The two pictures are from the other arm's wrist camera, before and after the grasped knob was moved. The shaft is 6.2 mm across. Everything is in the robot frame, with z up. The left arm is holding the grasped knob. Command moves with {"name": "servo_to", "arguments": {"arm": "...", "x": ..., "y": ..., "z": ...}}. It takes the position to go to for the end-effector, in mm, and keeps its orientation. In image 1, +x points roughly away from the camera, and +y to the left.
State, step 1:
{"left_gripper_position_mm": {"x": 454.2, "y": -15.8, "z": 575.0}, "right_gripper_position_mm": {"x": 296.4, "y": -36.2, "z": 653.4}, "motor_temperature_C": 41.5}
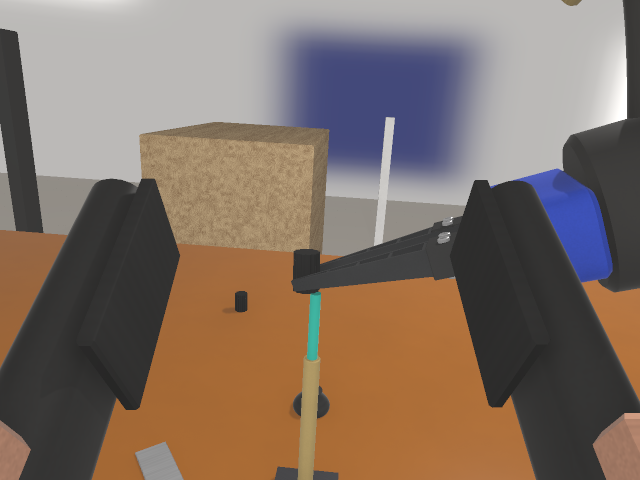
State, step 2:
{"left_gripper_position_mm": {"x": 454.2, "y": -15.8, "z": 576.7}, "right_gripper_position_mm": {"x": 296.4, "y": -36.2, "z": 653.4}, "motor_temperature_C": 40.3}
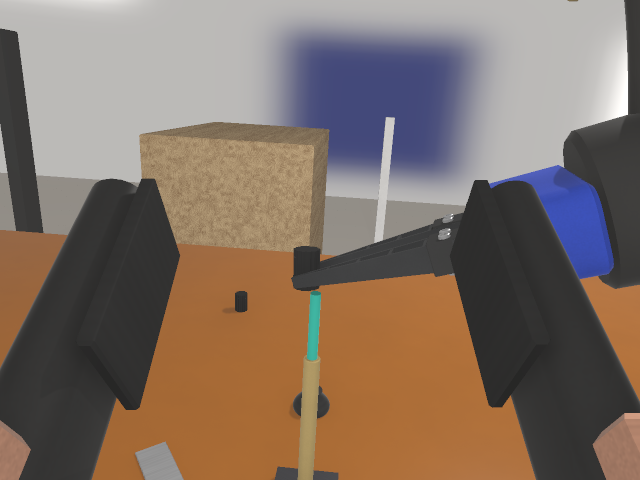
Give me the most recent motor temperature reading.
40.3 C
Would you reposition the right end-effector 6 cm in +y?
{"name": "servo_to", "arguments": {"arm": "right", "x": 296.4, "y": 23.8, "z": 653.4}}
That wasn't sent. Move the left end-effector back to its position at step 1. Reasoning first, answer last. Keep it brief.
Now at {"x": 454.2, "y": -15.8, "z": 576.7}
Move by {"x": 0.0, "y": 0.0, "z": -1.7}
x: 454.2 + 0.0 = 454.2
y: -15.8 + 0.0 = -15.8
z: 576.7 - 1.7 = 575.0
=> {"name": "servo_to", "arguments": {"arm": "left", "x": 454.2, "y": -15.8, "z": 575.0}}
